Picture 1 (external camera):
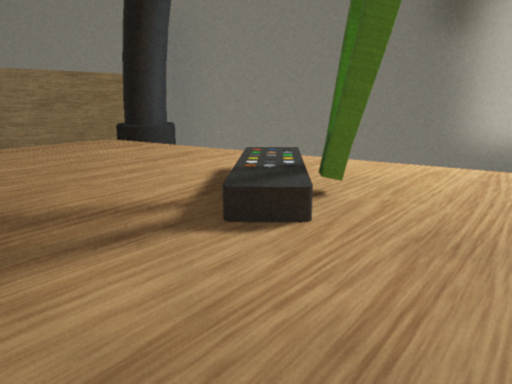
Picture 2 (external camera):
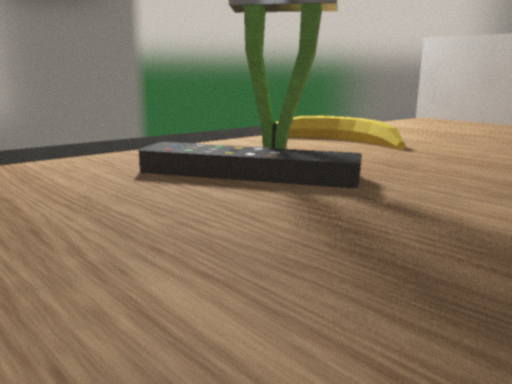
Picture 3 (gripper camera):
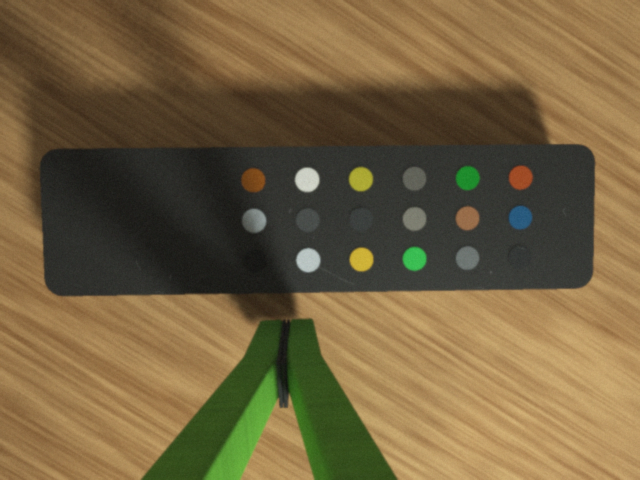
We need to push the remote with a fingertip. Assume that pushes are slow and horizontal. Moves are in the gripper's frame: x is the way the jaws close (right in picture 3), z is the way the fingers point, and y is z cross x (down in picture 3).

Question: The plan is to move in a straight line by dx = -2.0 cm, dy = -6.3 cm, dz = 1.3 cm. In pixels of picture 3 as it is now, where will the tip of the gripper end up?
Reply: (216, 139)

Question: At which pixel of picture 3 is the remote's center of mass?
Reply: (320, 220)

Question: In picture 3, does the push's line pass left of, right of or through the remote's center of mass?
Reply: Left of it

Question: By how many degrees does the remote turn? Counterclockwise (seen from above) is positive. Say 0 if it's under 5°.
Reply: -33
